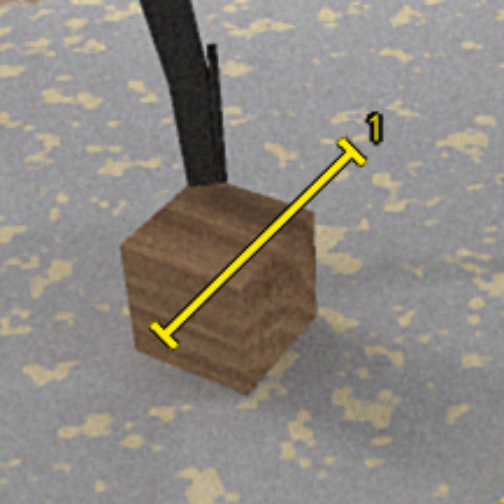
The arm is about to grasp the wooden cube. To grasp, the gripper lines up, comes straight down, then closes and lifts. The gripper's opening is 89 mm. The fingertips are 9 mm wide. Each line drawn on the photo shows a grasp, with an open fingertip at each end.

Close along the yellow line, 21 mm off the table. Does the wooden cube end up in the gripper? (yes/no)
yes
